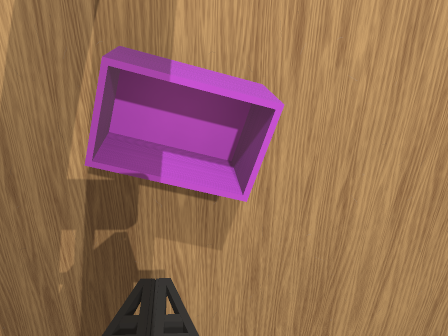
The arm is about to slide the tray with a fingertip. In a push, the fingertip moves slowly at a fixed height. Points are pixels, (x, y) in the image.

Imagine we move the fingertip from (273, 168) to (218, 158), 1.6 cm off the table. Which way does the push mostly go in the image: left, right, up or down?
left

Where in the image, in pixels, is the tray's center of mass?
(181, 119)

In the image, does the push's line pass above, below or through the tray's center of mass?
Below it

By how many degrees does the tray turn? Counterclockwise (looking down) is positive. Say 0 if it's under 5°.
-17
